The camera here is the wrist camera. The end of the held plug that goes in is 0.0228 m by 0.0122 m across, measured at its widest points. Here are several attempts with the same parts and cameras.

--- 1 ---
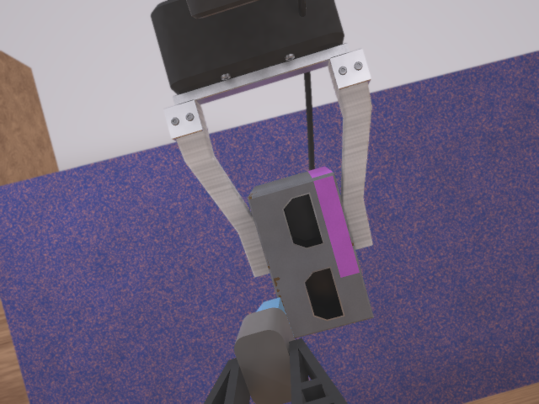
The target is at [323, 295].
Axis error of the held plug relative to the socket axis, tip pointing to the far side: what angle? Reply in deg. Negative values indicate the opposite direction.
-2

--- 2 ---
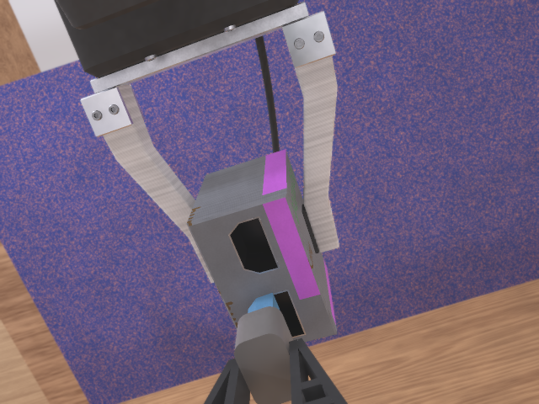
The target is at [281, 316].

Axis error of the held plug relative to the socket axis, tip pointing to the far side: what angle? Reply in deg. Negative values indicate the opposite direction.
10

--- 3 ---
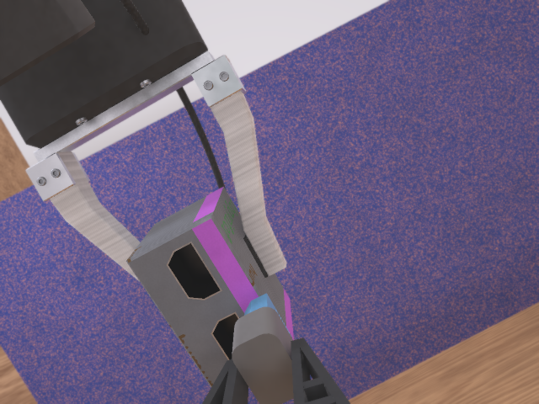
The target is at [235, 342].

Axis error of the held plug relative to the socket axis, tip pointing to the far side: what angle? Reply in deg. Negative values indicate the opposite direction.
1

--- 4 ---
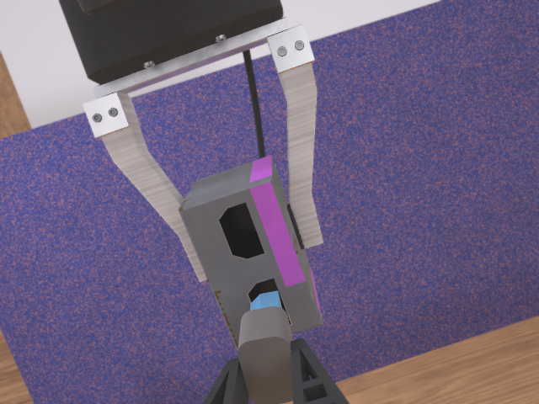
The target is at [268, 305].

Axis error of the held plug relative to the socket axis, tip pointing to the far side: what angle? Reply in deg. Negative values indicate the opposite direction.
-2

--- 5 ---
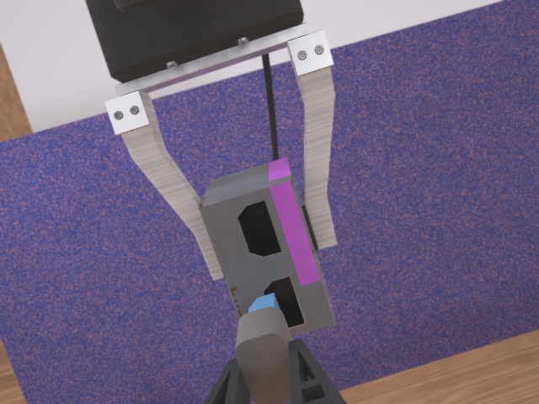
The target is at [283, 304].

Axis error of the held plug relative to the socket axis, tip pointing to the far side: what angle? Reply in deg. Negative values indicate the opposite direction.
0

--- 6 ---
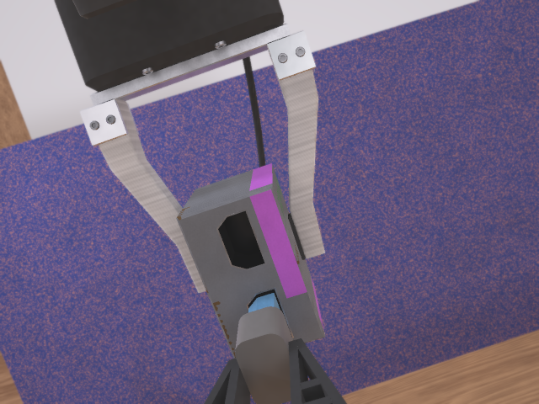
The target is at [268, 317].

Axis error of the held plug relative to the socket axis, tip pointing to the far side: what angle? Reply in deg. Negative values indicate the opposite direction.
0

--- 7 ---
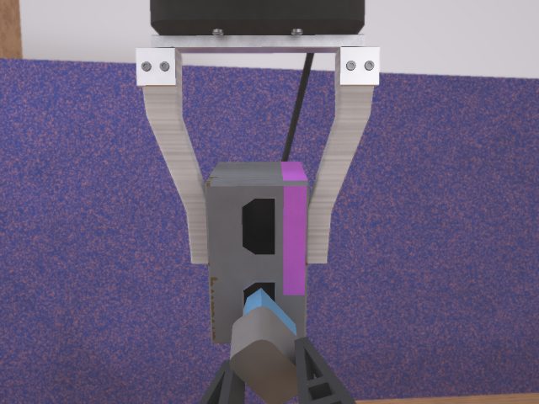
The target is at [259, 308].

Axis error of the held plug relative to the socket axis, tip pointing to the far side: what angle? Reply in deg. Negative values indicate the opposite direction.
-7

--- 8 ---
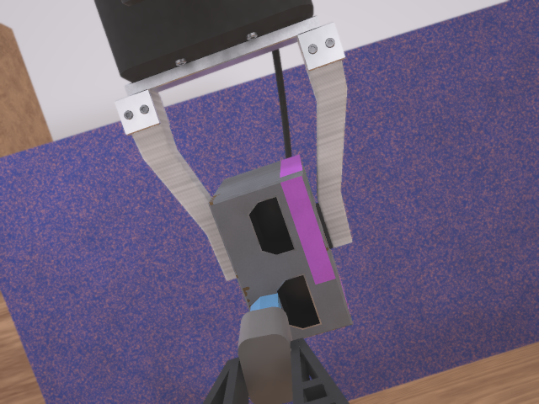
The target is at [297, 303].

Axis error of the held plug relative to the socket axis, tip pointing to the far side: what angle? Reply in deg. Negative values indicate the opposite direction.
-1
